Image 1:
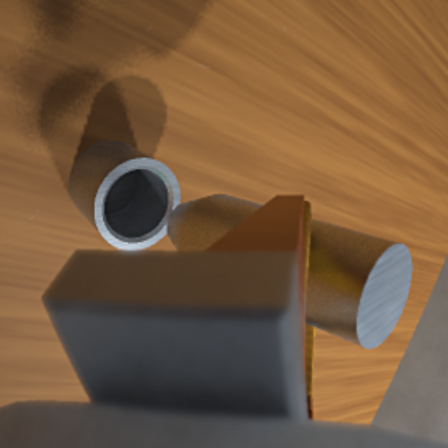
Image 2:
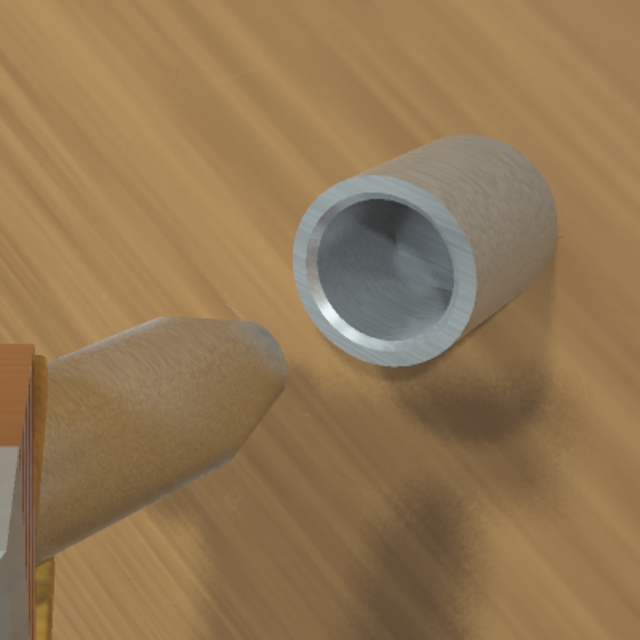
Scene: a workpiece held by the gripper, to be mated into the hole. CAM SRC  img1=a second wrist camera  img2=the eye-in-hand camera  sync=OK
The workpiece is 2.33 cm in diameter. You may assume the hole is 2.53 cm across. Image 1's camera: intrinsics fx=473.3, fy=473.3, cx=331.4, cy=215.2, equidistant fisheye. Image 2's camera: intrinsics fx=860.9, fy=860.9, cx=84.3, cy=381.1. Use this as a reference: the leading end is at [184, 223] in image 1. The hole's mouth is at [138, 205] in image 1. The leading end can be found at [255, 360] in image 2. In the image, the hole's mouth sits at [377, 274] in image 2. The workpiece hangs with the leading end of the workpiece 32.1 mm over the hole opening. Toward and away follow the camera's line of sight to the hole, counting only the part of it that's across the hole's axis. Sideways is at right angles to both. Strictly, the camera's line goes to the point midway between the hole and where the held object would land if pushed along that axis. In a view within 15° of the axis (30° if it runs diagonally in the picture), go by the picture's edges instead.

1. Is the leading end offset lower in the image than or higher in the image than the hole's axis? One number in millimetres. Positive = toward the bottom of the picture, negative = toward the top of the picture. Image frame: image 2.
2.0

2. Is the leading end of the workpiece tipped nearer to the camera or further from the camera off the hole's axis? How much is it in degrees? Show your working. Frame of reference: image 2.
Leading end at [255, 360]
30 mm back along its center line: [95, 434]
If it were straight, that would be at [119, 442]
The difference has a component of 19.0 px further from the camera
At about 4.38 px/mm, that's 19.0 / 4.38 = 4.3 mm
Its tail end leans asin(4.3 / 30) = 8° that way, so its leading end points nearer to the camera
=> 8 degrees nearer

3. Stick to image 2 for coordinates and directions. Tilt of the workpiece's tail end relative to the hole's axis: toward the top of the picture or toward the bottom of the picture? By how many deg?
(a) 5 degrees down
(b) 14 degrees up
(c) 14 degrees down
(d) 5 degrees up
d

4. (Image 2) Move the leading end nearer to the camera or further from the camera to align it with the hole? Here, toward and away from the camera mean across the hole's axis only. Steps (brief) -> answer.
Image 2: leading end at [255, 360], hole at [377, 274]
Image 1: leading end at [184, 223], hole at [138, 205]
Let g be the gap along the axis, d the offset away from image 2's camera, and s the offset downward in image 2
s ≈ 2.0 mm
In image 2 it looks 21.2 mm out along the axis: 0.56 g + 0.83 d - 0.01 s = 21.2
In image 1 it looks -3.6 mm across the axis (down is positive): -0.99 d + 0.15 s = -3.6
Solving: g = 32.1 mm, d = 3.9 mm
=> Nearer
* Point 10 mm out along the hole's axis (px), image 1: [150, 214]
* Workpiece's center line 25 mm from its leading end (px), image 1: [243, 246]
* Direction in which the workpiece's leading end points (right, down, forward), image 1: [-0.81, -0.22, 0.54]
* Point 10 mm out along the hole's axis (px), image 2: [345, 292]
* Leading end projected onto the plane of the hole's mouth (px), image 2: [366, 294]
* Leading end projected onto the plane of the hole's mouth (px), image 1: [140, 193]
